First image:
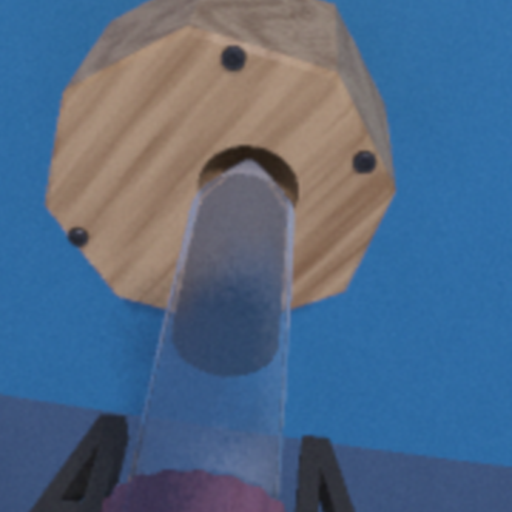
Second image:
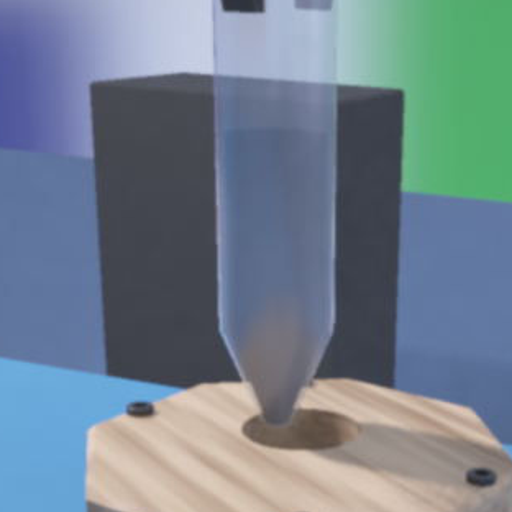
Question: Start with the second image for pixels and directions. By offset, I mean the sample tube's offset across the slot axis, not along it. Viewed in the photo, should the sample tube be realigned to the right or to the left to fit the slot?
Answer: Right
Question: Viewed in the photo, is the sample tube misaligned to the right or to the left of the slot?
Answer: Left
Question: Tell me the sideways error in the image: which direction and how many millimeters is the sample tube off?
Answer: Left, 5.8 mm
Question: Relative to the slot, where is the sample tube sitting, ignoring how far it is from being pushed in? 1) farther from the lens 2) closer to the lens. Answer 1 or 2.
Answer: 1
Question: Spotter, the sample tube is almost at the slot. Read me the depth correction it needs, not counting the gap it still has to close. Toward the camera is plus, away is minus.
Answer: +2.4 mm
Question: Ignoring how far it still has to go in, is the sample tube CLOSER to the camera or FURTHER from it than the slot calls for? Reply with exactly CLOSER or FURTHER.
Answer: FURTHER
